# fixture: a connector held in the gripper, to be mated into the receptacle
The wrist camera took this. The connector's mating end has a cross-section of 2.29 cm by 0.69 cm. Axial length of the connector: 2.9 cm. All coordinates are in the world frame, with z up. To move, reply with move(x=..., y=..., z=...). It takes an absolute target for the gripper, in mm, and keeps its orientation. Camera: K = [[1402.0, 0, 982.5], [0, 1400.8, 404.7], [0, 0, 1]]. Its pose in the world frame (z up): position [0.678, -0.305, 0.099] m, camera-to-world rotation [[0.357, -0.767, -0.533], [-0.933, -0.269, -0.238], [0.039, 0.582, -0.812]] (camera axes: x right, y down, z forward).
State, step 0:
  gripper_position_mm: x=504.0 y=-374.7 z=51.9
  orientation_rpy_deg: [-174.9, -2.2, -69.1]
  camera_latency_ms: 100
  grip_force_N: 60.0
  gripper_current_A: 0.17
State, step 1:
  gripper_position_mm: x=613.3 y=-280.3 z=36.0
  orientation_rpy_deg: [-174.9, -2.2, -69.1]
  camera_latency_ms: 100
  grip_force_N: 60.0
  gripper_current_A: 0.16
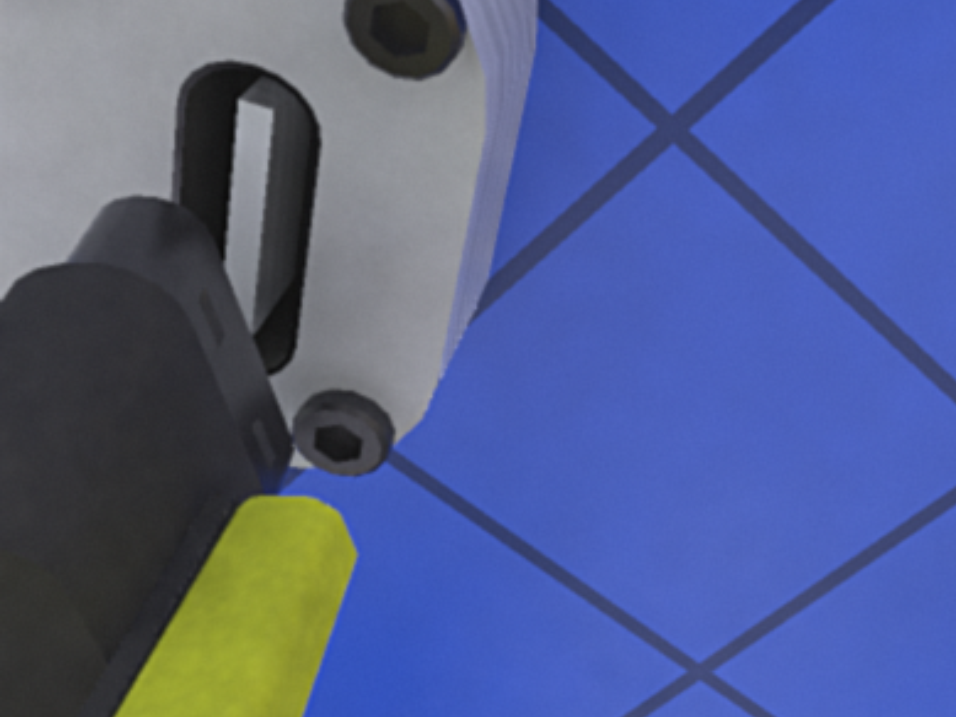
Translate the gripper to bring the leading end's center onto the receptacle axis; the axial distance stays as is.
move(x=619.3, y=-280.4, z=36.0)
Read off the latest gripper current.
0.16 A
